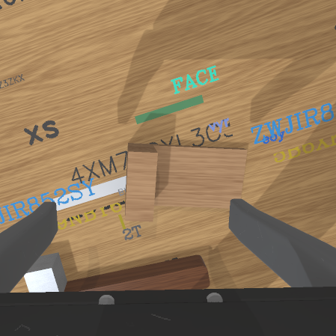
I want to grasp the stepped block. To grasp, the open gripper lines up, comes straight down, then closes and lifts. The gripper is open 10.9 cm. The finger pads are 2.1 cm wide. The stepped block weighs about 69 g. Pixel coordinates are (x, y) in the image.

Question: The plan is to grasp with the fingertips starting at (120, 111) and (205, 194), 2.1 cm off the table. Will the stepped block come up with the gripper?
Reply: No.
